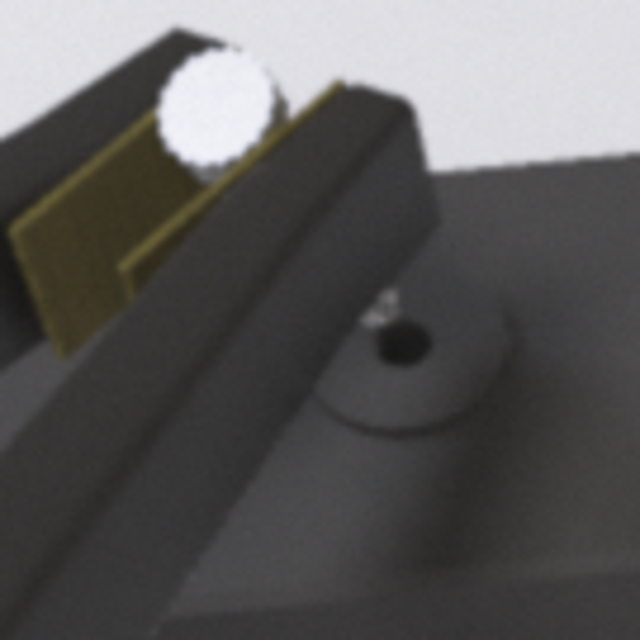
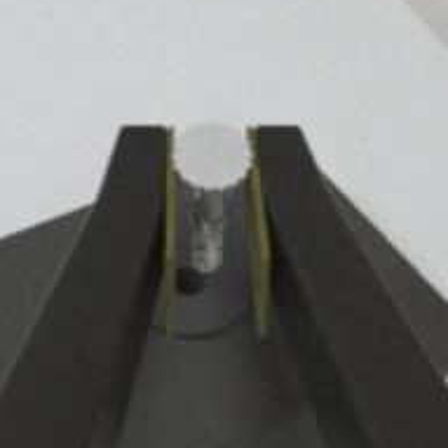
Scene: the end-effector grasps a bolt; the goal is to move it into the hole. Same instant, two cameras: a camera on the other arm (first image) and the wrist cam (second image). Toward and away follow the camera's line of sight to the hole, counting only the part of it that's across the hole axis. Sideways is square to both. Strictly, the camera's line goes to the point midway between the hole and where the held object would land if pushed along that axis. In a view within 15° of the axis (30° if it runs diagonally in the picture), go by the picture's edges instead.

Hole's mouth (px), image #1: (403, 341)
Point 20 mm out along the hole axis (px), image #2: (204, 182)
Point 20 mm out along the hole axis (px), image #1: (341, 167)
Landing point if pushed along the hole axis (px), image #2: (199, 297)
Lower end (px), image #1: (379, 305)
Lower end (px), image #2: (207, 258)
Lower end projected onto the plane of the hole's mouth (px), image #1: (403, 372)
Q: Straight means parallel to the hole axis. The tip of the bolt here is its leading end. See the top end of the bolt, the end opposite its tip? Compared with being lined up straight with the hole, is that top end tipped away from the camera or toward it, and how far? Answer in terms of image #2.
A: Toward the camera, 15 degrees.
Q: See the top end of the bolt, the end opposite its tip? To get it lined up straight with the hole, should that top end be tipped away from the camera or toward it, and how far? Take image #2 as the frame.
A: Away from the camera, 15 degrees.
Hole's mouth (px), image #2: (187, 280)
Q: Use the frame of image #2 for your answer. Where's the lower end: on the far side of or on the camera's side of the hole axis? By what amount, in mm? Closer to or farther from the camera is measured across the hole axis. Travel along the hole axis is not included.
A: Camera's side, 3 mm
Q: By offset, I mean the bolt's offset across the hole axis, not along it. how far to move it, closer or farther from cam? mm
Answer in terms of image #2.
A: farther, 3 mm
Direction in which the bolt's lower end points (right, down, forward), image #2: [0.00, 0.61, 0.80]
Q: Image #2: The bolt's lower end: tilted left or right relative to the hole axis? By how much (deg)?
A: Right, 4°
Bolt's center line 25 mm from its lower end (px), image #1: (228, 121)
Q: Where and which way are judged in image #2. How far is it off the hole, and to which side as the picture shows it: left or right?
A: 2 mm to the right
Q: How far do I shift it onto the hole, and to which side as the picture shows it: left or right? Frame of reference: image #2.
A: 2 mm to the left
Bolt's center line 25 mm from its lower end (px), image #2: (211, 162)
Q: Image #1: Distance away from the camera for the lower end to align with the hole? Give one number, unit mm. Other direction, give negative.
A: 3
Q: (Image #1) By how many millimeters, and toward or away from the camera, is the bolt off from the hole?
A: 3 mm toward the camera.
